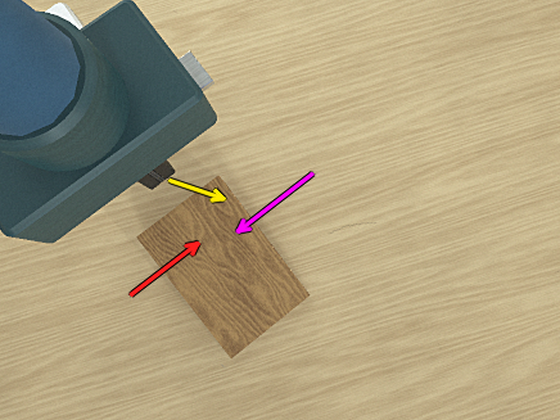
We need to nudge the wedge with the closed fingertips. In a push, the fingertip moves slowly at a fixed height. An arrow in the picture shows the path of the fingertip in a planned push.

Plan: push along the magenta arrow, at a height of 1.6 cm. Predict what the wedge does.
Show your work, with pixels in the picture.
The push goes from (312, 174) to (238, 231).
In the picture, it goes mostly left.
The center of mass is at (214, 251).
The push's line passes through the center of mass.
Pushing left, through the center of mass, slides it with almost no turn.
Answer: It slides along with almost no turn.
